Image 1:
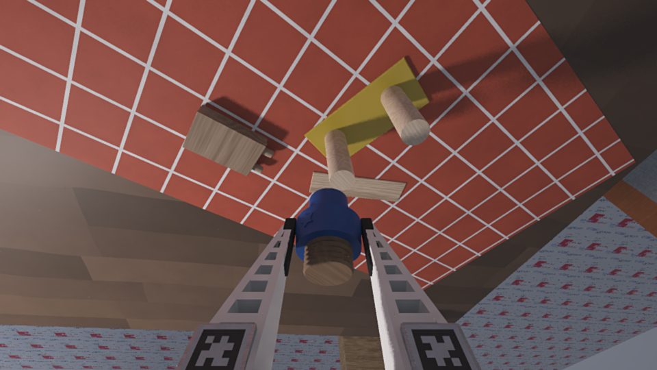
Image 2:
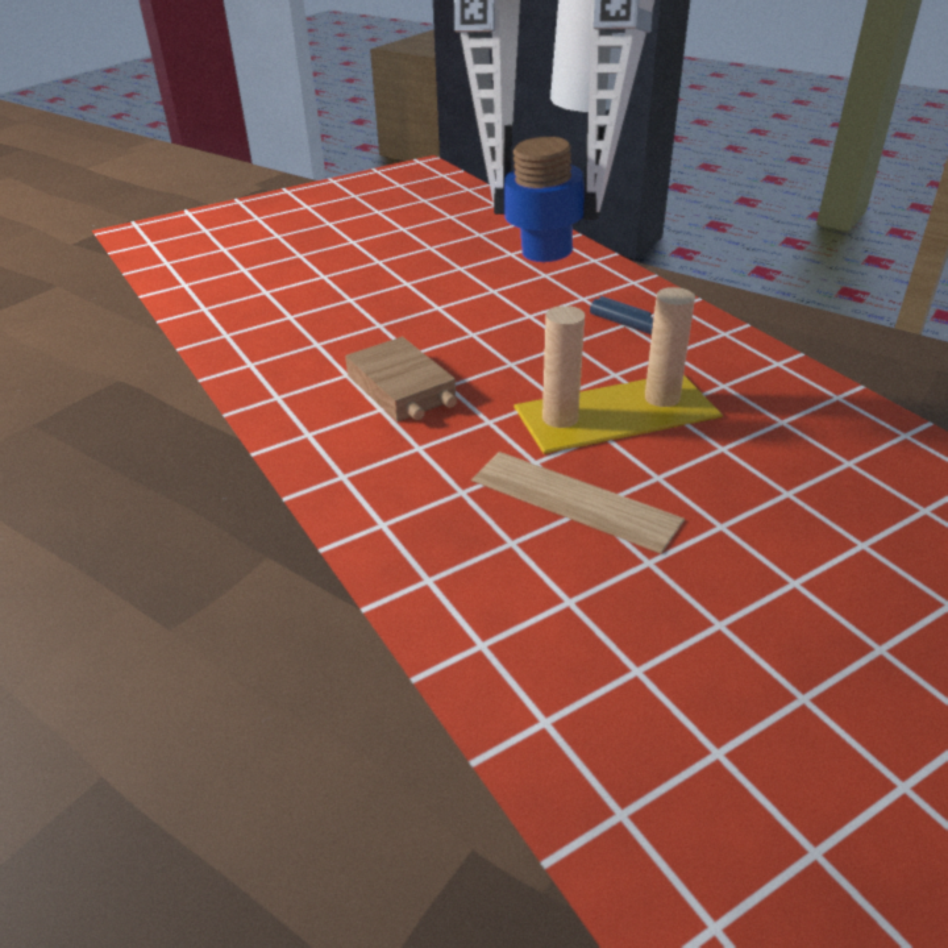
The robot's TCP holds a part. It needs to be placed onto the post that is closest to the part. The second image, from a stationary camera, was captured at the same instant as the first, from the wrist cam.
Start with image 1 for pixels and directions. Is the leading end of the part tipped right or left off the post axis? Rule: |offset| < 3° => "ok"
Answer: Right
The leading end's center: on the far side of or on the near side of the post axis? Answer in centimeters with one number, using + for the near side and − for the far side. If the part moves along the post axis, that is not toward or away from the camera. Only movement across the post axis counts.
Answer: 0.77
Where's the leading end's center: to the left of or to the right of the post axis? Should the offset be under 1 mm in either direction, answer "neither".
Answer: Left
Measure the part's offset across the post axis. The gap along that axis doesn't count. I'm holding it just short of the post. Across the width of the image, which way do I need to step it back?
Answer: To the right.
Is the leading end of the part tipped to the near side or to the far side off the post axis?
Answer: Near side
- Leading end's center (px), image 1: (328, 201)
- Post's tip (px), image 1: (342, 180)
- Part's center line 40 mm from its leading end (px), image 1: (328, 259)
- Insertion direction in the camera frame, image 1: [-0.07, -0.63, 0.77]
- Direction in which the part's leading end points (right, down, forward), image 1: [0.00, -0.68, 0.74]
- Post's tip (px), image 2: (565, 314)
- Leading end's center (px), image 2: (547, 251)
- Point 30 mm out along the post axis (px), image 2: (568, 254)
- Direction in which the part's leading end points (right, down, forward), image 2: [0.10, 0.77, 0.63]
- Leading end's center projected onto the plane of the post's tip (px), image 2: (545, 305)
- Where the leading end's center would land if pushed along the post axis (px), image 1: (325, 174)
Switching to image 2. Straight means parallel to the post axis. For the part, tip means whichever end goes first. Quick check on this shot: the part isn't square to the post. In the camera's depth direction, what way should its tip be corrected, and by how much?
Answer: Toward the camera, 1.9°
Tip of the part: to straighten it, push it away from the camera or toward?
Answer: Toward
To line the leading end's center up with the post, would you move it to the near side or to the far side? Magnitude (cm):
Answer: Near side, 0.93 cm
